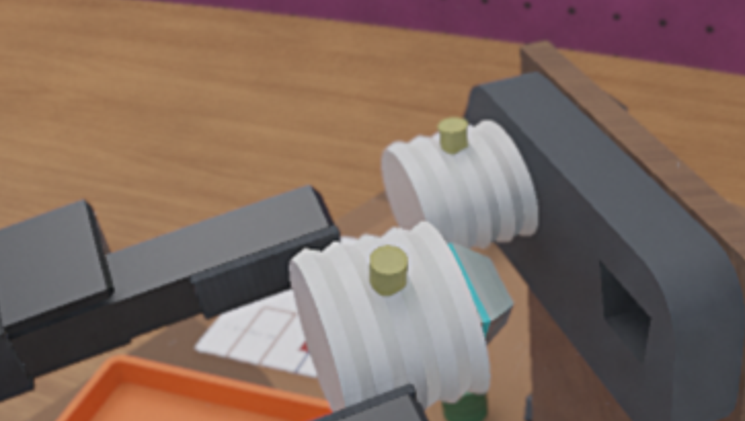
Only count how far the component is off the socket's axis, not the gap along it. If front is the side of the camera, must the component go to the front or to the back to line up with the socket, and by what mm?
To the back, 8 mm.

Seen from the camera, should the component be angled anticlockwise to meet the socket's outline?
Yes

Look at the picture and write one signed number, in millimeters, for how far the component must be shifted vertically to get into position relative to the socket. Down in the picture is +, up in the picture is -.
+9 mm

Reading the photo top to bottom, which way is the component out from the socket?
Toward the top

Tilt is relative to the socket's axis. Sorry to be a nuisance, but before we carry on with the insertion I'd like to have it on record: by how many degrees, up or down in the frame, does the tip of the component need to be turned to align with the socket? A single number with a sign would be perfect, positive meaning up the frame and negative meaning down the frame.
+2°

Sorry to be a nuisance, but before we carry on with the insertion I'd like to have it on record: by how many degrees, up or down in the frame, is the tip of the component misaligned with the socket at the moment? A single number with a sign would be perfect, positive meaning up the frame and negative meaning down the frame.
-2°
